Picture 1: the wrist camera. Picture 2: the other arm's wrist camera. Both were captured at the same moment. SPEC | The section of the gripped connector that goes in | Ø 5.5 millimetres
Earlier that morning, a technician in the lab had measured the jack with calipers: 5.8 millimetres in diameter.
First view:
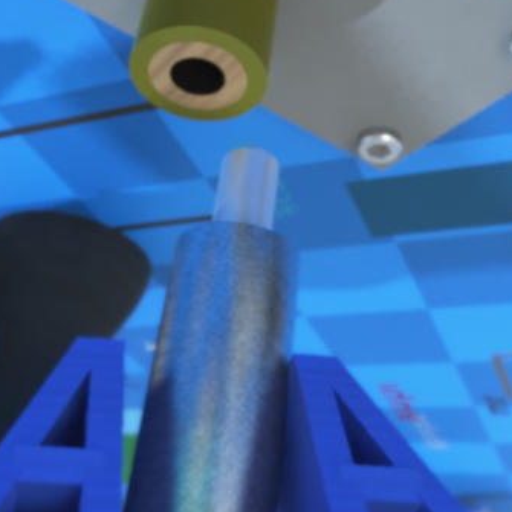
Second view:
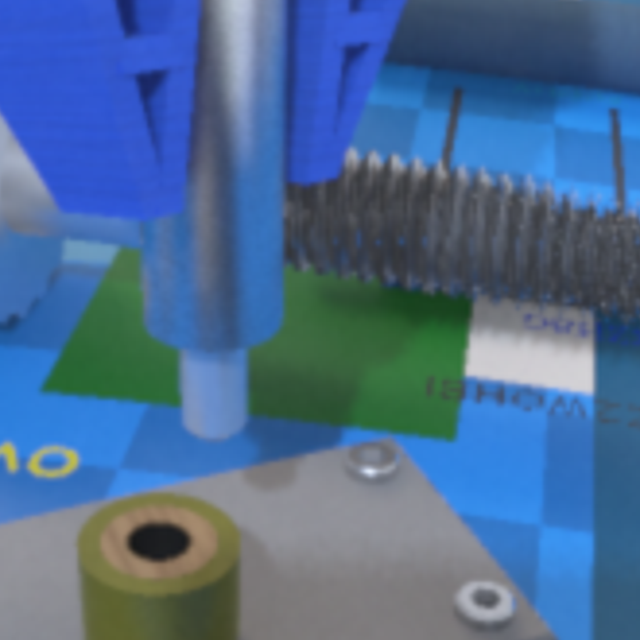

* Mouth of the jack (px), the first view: [197, 76]
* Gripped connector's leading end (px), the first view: [251, 159]
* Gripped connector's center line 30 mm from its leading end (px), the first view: [206, 469]
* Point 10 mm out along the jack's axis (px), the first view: [182, 153]
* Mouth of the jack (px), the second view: [158, 541]
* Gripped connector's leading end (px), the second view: [214, 427]
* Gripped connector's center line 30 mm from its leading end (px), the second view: [210, 102]
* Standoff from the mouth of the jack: 8.9 mm
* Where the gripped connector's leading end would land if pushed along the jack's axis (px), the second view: [213, 509]
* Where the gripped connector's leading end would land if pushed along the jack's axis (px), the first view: [261, 90]
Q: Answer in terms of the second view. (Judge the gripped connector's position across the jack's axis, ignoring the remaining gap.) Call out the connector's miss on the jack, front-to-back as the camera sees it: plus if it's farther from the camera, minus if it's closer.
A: +4.6 mm
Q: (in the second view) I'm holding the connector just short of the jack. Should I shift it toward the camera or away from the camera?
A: I should shift it toward the camera.
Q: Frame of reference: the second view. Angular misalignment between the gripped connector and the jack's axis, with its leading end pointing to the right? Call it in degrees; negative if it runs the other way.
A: 1
